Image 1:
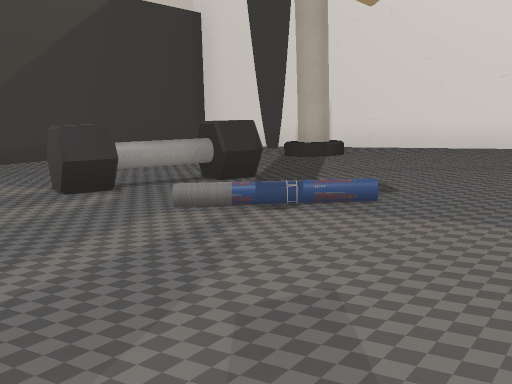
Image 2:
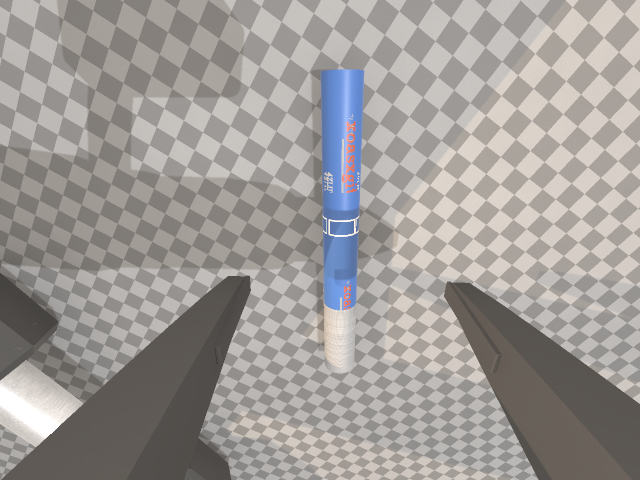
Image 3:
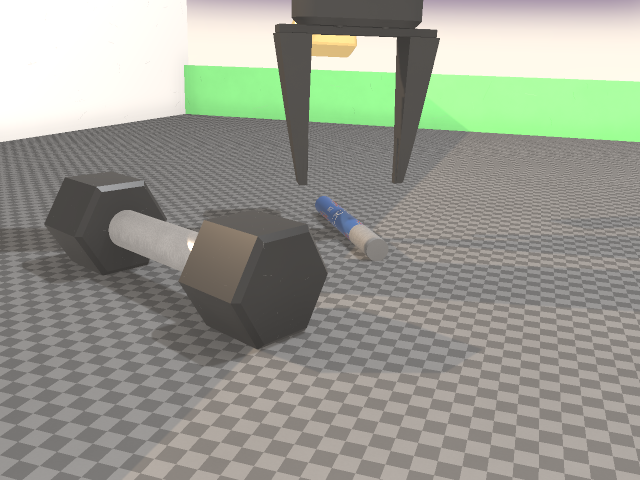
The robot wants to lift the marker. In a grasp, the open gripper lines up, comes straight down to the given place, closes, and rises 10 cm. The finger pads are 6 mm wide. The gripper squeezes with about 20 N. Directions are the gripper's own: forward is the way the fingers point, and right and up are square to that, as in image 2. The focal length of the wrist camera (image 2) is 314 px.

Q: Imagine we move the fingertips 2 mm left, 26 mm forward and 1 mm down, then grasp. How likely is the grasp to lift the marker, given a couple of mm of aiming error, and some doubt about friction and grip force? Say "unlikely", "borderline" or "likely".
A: unlikely

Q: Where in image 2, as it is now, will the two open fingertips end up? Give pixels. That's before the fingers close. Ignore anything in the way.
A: (258, 252) and (419, 257)

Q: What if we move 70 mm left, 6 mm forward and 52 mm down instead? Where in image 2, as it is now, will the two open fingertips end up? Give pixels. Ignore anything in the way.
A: (103, 371) and (260, 376)

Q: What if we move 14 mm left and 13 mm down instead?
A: (216, 310) and (402, 316)

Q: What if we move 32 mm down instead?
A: (255, 350) and (430, 355)

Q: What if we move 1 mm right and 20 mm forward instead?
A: (264, 257) and (431, 262)
